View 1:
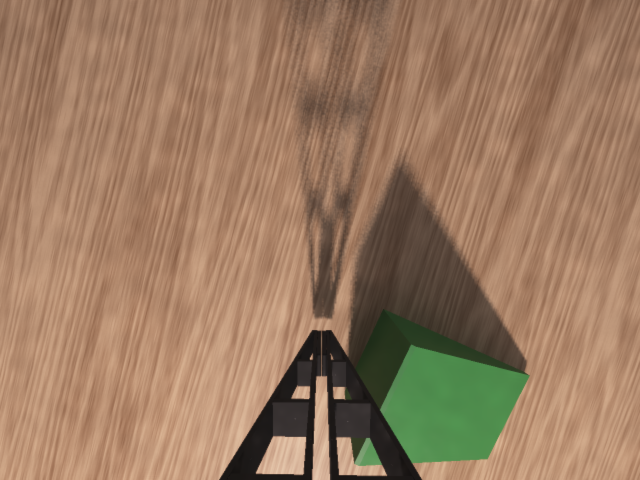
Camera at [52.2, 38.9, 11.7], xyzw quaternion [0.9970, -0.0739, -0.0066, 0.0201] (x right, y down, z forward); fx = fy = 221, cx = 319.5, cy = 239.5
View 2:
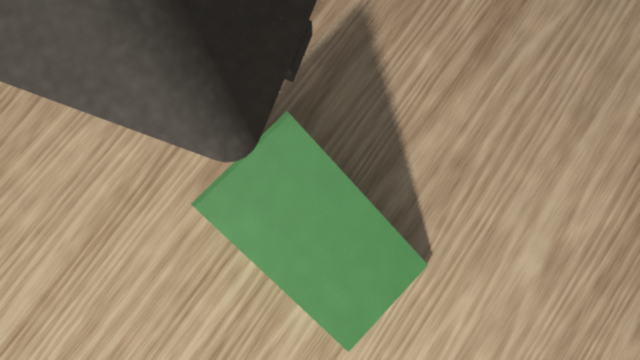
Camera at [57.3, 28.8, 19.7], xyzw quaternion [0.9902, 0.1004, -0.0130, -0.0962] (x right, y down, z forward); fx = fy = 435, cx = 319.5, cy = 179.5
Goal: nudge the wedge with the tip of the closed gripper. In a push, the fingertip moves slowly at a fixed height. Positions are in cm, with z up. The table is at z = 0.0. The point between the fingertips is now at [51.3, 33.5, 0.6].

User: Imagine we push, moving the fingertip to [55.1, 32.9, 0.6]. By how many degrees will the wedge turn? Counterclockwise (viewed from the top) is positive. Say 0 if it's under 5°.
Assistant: -20

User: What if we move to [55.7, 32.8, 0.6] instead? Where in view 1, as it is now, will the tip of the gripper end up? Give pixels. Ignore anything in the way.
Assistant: [408, 340]

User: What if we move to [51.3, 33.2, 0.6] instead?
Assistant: [322, 343]

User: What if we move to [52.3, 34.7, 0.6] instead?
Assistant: [337, 312]
